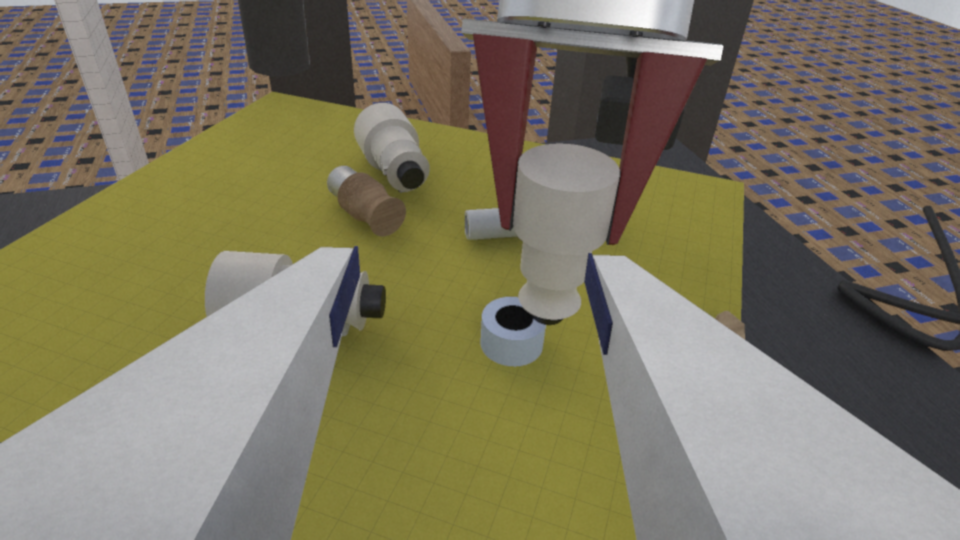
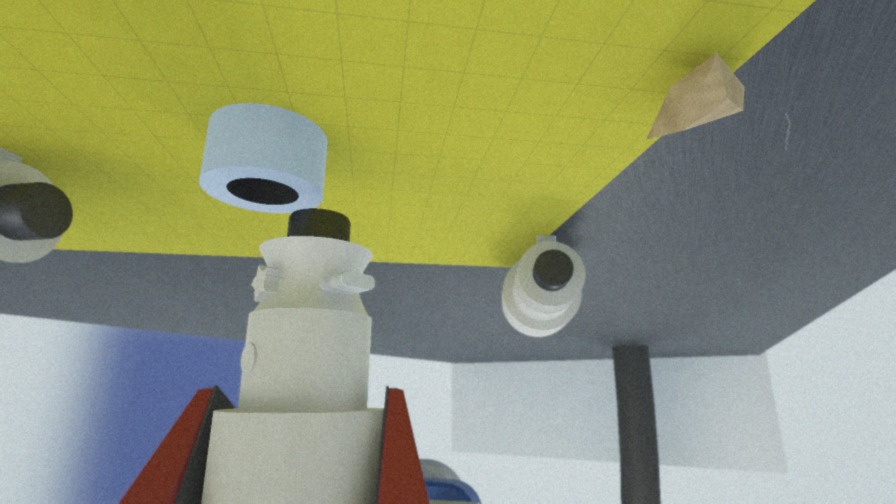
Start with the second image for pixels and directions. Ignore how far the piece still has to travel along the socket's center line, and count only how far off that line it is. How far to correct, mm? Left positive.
15 mm
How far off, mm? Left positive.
-15 mm
